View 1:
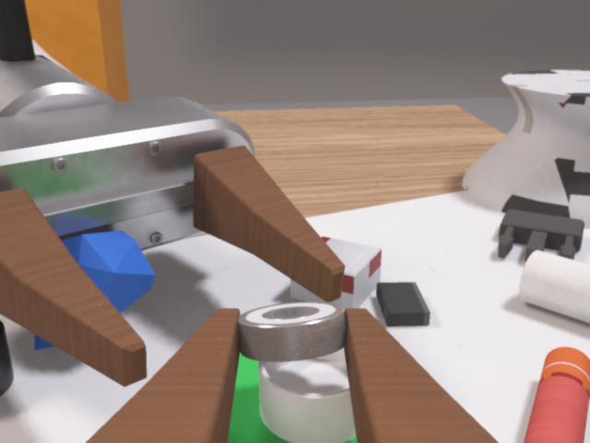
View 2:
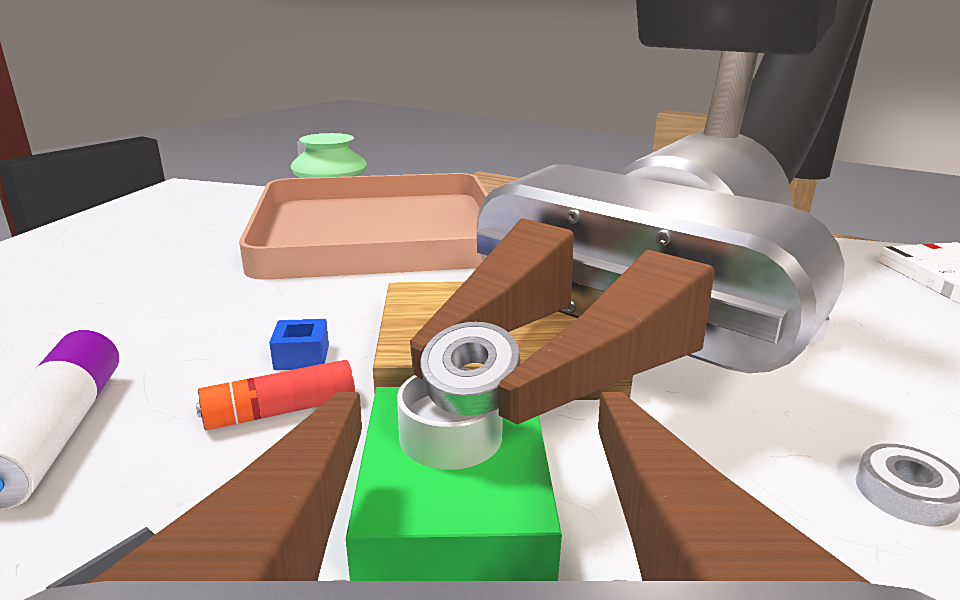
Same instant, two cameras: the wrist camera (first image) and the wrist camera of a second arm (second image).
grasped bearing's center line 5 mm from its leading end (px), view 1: (291, 326)

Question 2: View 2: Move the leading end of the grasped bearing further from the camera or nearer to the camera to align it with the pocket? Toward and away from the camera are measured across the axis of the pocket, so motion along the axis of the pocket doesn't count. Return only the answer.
further

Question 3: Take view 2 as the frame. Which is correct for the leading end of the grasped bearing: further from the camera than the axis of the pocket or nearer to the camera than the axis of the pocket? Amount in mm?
nearer, 2 mm
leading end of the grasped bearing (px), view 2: (473, 376)
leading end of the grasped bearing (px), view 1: (293, 345)

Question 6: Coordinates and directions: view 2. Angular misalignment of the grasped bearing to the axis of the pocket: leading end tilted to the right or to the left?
right

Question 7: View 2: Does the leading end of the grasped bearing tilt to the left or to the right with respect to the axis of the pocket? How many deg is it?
right, 8 degrees
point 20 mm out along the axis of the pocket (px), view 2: (449, 330)
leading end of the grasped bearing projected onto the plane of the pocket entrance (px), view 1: (293, 367)
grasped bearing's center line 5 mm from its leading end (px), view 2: (471, 364)
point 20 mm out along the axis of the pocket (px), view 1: (317, 291)
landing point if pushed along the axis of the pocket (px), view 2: (473, 396)

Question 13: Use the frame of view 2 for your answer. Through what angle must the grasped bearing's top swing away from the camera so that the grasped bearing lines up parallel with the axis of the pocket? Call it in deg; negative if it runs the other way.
17
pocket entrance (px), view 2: (450, 393)
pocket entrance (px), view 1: (316, 360)
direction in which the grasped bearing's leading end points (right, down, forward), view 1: [0.09, 0.99, 0.06]

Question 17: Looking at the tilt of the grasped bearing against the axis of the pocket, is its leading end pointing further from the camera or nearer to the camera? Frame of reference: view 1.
nearer

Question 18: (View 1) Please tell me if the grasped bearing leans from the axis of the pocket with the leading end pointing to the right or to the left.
right

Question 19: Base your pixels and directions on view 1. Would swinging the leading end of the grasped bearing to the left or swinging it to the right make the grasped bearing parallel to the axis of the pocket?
left
